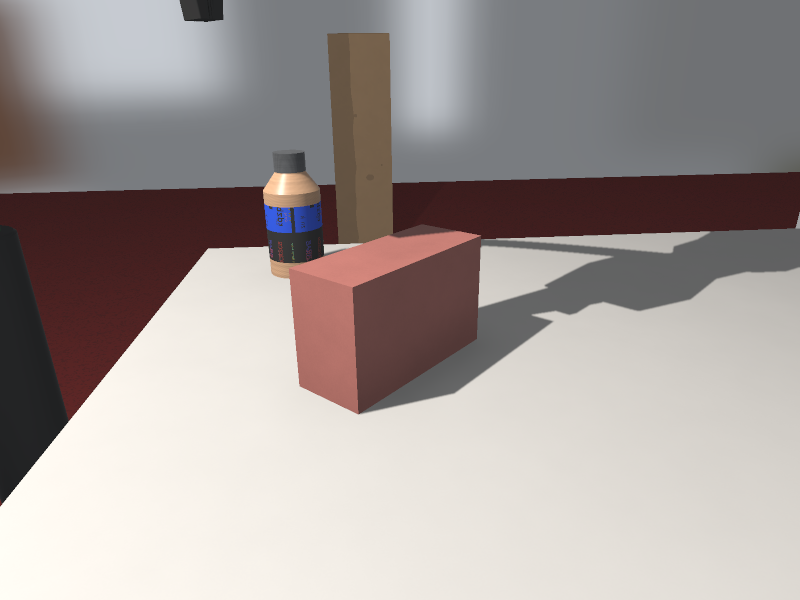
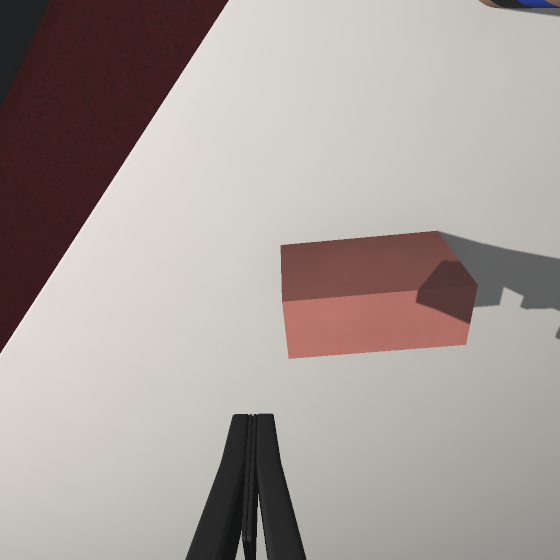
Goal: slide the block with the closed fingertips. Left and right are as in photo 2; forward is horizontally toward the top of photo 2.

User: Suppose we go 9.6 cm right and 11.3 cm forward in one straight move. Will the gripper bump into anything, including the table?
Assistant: No.
